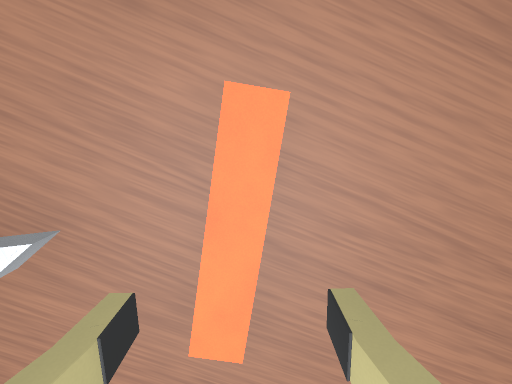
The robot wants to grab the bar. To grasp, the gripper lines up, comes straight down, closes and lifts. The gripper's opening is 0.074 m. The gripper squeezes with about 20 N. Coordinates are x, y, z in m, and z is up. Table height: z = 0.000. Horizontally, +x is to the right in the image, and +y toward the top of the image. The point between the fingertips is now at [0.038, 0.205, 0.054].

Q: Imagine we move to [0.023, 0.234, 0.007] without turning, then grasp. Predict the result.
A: It's held firmly, and lifts cleanly.
